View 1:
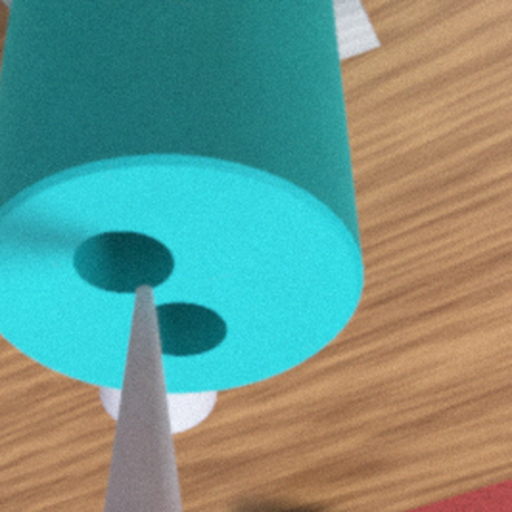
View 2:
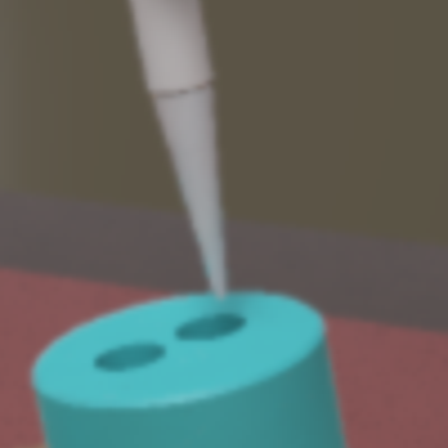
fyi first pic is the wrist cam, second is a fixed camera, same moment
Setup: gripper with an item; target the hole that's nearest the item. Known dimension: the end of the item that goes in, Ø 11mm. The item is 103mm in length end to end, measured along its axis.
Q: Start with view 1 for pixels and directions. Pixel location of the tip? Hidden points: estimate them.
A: [144, 290]
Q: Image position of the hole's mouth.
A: [123, 263]
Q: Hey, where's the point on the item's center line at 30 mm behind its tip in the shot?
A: [143, 503]
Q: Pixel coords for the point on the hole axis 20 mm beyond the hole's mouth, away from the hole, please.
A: [117, 389]
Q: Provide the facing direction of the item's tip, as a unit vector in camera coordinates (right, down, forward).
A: [0.01, -0.77, 0.64]
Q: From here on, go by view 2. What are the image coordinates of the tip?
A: [221, 295]
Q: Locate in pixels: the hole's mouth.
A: [210, 327]
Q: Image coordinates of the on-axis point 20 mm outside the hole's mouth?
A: [190, 227]
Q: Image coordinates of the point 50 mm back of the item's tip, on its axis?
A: [171, 38]
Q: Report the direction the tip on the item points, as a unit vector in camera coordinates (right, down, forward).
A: [0.20, 0.95, 0.23]
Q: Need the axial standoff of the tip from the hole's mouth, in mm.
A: 6.9 mm
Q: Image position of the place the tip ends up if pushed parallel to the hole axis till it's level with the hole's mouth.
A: [227, 330]
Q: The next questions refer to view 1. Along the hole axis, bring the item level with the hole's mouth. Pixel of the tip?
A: [146, 249]
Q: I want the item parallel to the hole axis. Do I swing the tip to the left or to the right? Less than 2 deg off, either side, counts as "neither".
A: neither
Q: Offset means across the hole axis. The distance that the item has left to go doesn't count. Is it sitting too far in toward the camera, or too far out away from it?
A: Too far in toward the camera
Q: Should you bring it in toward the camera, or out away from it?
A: Out away from it
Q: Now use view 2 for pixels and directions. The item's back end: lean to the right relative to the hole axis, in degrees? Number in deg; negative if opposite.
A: 0.0
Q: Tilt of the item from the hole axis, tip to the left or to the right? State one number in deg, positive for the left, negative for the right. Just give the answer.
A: 0.0
